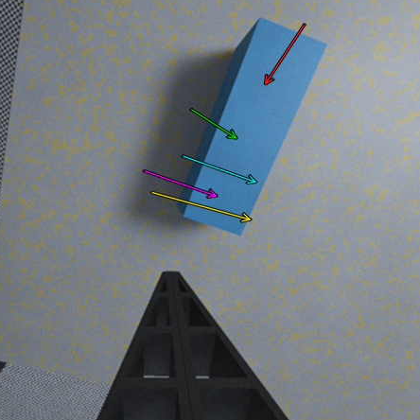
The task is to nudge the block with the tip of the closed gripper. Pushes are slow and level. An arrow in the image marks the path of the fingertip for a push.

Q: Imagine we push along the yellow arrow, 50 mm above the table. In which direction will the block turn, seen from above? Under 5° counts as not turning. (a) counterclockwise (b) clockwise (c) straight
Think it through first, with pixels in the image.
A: The push goes from (151, 192) to (249, 219).
In the image, it goes mostly right.
The center of mass is at (238, 139). Projected to the push's height, it's at (245, 138).
The push's line passes below the center of mass.
Pushing right, below the center of mass, turns it counterclockwise.
Answer: a
